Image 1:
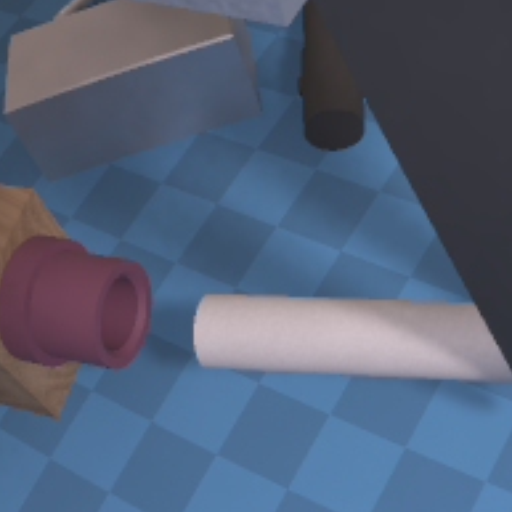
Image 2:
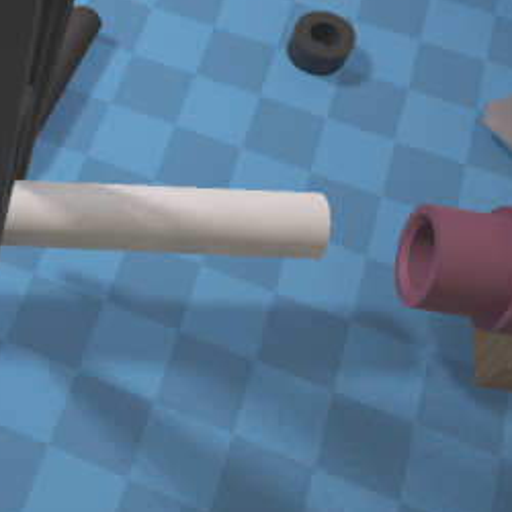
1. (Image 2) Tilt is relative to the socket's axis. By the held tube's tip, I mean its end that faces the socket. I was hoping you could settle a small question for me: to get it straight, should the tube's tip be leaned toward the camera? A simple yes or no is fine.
Yes
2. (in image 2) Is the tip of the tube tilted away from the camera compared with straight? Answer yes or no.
yes
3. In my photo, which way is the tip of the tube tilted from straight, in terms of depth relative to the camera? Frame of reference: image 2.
Away from the camera
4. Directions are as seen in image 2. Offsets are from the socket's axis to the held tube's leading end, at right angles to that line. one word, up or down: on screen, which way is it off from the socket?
up
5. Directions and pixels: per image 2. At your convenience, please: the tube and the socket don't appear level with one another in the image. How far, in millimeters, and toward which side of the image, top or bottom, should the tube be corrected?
Toward the bottom, 2.5 mm
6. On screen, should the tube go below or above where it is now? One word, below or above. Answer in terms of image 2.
below
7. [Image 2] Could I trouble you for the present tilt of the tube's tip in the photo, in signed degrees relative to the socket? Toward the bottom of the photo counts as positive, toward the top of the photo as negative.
-7°
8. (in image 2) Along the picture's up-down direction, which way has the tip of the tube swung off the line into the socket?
Upward
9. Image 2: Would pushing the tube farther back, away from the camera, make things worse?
No
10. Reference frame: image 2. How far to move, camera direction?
1.7 mm away from the camera.
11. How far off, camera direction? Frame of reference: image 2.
1.7 mm too close to the camera.
